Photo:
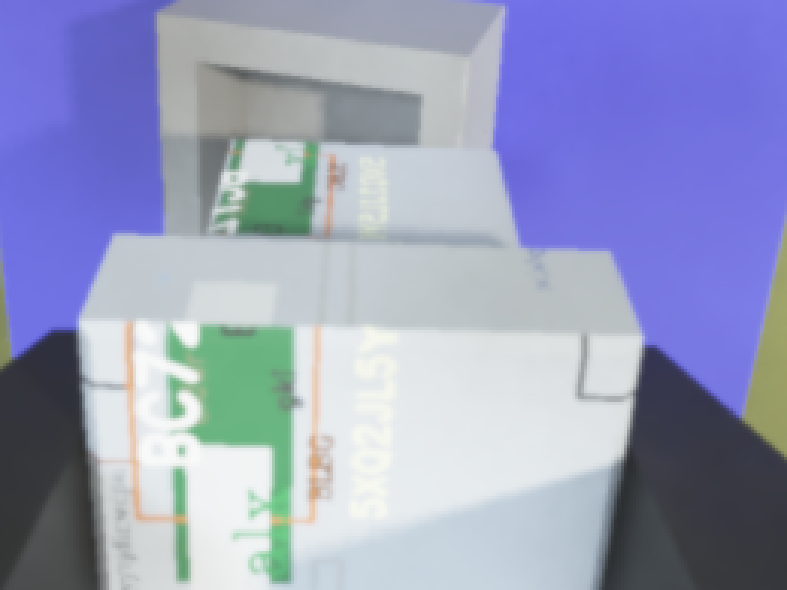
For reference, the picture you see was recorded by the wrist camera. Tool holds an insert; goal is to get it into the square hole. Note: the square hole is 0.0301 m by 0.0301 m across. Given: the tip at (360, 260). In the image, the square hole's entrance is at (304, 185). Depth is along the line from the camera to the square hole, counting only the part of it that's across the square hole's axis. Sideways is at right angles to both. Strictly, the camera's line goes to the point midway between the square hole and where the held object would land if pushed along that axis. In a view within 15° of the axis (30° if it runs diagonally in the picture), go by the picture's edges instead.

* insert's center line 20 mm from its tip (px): (359, 354)
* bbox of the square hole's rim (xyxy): [195, 60, 422, 303]
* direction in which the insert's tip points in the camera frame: [-0.05, -0.45, 0.89]
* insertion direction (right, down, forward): [0.23, -0.42, 0.88]
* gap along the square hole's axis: 15.0 mm
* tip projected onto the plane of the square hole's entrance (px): (394, 208)
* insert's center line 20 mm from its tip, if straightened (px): (304, 347)
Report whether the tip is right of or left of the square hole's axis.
right
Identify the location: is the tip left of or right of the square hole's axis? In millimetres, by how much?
right, 11.2 mm
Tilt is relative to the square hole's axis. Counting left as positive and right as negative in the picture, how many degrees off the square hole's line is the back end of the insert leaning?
-14°
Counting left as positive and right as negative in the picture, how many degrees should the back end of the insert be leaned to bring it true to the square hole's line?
14°
